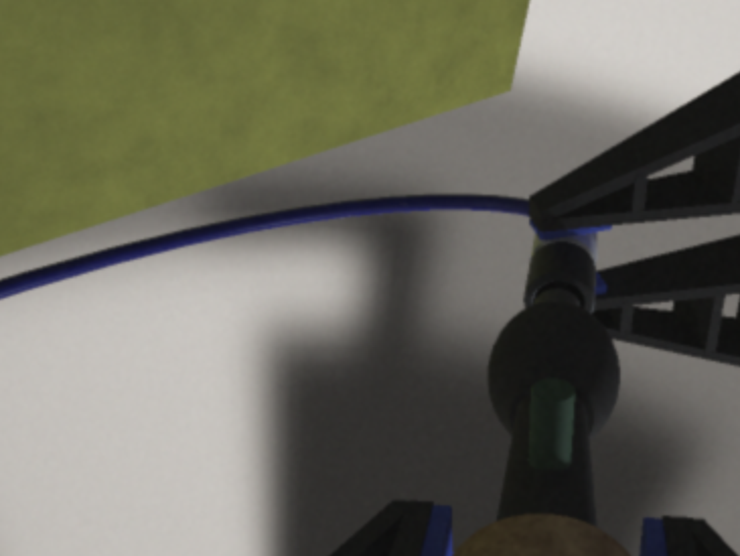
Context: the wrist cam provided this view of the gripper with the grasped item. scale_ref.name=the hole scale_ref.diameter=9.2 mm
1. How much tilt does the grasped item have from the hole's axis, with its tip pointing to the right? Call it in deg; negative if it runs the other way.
-2
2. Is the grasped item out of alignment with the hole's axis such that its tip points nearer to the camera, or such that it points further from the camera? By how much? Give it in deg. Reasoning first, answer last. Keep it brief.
If it were straight, the grasped item would be seen about 36° from end-on
It's seen about 25° from end-on
Its back end leans 36 - 25 = 11° nearer to the camera, so its tip points further from the camera
So: 11° further
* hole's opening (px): (558, 303)
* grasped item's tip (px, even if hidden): (556, 309)
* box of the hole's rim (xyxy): [533, 282, 584, 324]
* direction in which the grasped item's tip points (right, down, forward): [0.05, -0.37, 0.93]
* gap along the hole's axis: 1.7 mm
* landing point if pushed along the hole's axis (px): (557, 304)
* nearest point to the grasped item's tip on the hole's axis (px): (558, 309)
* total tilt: 11°
